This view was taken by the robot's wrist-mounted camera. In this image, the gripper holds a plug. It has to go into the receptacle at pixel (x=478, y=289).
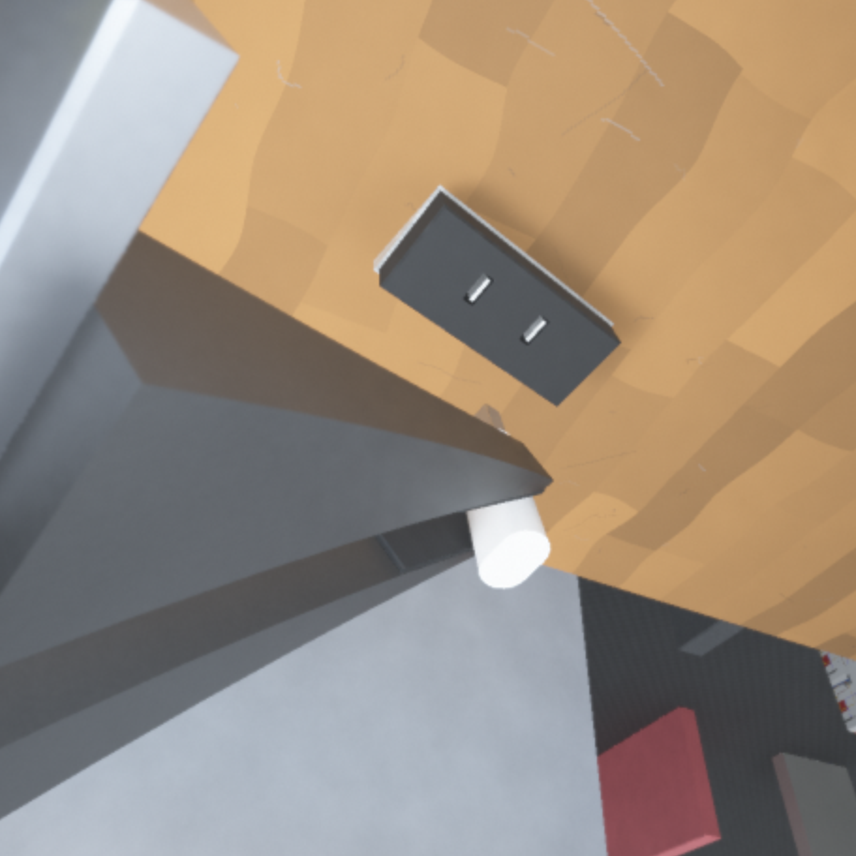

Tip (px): [476, 424]
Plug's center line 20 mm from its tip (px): [490, 474]
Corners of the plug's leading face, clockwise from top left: [485, 402], [499, 411], [467, 446], [453, 437]
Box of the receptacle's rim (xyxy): [461, 272, 494, 306]
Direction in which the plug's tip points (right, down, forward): [-0.16, -0.52, 0.84]
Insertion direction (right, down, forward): [-0.14, -0.56, 0.82]
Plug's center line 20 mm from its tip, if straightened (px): [488, 477]
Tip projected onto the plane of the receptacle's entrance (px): [440, 277]
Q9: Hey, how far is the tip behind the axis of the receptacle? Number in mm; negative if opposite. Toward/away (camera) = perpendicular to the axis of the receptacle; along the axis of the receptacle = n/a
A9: -8.4
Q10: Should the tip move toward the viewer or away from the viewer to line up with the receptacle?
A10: Away
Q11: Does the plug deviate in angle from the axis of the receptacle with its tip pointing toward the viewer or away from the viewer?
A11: Away
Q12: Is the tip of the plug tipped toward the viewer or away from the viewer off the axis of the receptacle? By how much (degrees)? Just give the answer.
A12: 2 degrees away
